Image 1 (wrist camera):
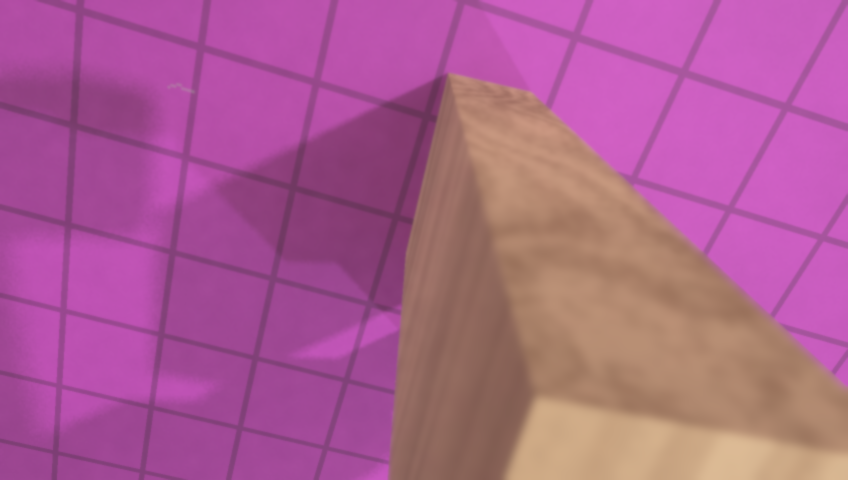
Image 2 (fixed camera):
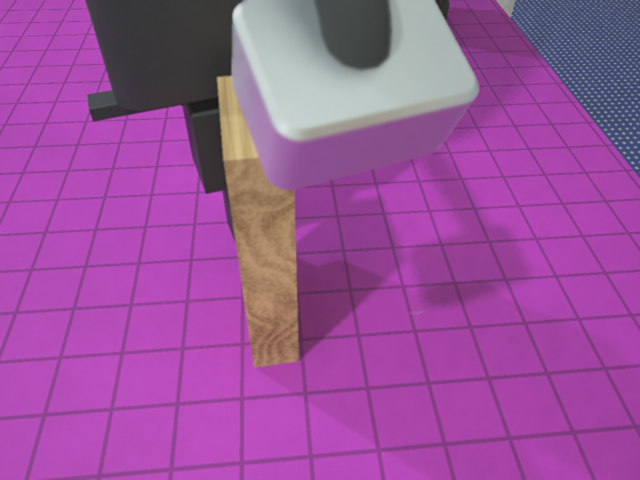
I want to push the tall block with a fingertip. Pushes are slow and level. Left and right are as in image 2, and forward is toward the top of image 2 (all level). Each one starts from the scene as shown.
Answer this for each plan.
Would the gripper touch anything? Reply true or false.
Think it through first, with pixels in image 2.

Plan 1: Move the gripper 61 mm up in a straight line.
Path of the gripper's tip: [240, 234] to [227, 137]
Height above the table: 12 mm to 72 mm
Nothing is in the way.
Answer: false

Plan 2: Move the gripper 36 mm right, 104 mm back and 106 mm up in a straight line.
Path of the gripper's tip: [240, 234] to [303, 238]
Height above the table: 12 mm to 118 mm
After 13 mm, the body of the gripper hits the tall block at [218, 87].
Answer: true

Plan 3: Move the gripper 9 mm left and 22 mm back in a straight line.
Path of the gripper's tip: [240, 234] to [216, 266]
Height above the table: 12 mm to 12 mm
After 15 mm, the body of the gripper hits the tall block at [222, 111].
Answer: true

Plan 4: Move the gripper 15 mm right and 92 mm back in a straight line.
Path of the gripper's tip: [240, 234] to [253, 400]
Height above the table: 12 mm to 12 mm
After 10 mm, the body of the gripper hits the tall block at [222, 110].
Answer: true
